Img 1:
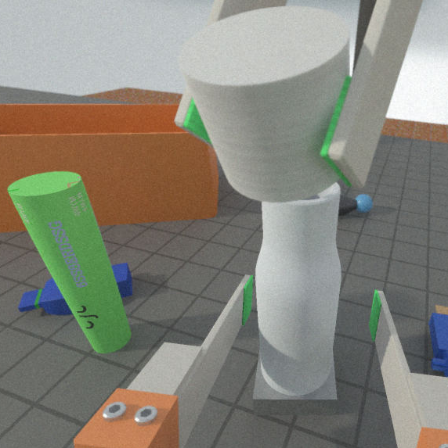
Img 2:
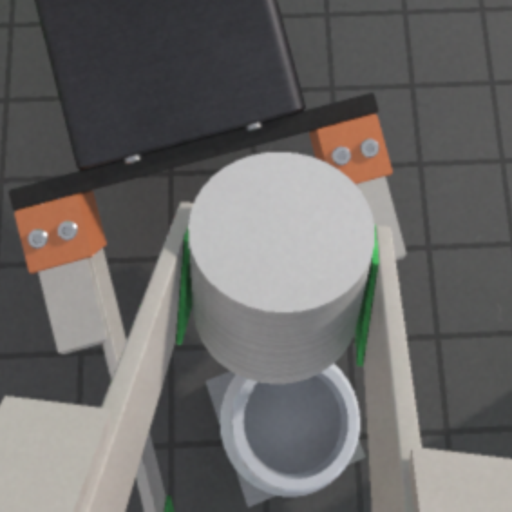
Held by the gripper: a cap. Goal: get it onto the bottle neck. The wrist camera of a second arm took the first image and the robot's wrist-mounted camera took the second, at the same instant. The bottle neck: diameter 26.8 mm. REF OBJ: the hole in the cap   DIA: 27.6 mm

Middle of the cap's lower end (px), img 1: x=287, y=156
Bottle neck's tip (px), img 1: x=301, y=185
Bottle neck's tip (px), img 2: x=295, y=421
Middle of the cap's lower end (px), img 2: x=276, y=304
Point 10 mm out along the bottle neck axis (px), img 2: x=297, y=421
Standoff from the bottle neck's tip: 18 mm
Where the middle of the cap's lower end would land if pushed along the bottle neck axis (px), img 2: x=274, y=313
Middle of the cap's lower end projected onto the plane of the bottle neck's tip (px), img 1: x=287, y=216
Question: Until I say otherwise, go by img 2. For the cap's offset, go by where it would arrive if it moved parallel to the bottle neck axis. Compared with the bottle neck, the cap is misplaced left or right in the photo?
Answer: Left
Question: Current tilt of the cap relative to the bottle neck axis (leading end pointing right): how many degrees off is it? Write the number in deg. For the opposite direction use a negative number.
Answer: -1
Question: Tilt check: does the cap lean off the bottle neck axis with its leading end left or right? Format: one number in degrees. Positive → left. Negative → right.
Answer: 1
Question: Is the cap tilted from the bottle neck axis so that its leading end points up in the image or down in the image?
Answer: Down
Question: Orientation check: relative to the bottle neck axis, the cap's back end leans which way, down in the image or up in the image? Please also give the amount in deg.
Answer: Up, 22°
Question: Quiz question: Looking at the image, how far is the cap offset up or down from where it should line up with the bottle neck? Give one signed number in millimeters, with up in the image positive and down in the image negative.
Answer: +21 mm
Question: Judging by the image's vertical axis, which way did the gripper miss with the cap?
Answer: Up
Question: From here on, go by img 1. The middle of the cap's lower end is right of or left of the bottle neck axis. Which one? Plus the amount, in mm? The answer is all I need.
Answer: Left, 4 mm
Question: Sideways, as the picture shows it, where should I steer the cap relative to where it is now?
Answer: Further right
